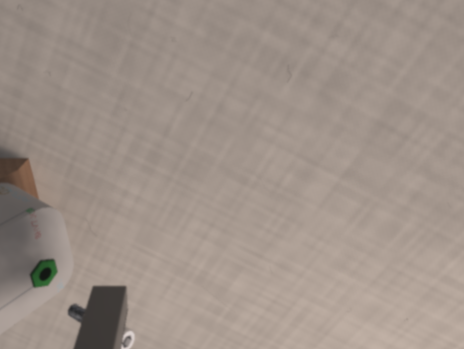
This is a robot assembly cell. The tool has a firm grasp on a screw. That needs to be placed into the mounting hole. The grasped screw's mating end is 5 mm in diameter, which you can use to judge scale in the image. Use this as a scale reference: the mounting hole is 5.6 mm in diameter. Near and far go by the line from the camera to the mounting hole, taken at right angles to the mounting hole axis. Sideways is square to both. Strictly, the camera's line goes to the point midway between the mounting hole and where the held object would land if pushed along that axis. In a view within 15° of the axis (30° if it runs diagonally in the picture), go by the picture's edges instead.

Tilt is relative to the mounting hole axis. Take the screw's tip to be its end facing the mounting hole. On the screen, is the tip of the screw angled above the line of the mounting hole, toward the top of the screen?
No
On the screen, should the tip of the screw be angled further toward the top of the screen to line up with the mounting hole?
Yes
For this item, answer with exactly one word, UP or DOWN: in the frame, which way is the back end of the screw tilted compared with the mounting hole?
UP
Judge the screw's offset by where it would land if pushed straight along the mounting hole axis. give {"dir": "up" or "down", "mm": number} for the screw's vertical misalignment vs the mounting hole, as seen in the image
{"dir": "down", "mm": 4.2}
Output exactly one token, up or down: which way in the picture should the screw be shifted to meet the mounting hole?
up
